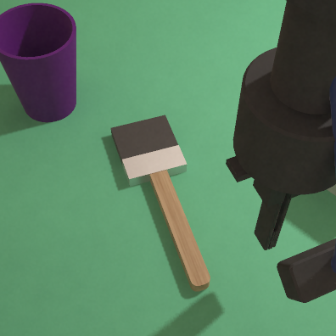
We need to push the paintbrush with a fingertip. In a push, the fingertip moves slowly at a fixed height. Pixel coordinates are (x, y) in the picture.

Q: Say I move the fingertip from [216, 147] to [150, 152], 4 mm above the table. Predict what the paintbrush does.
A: It slides, and turns counterclockwise by about 15° (seen from above).
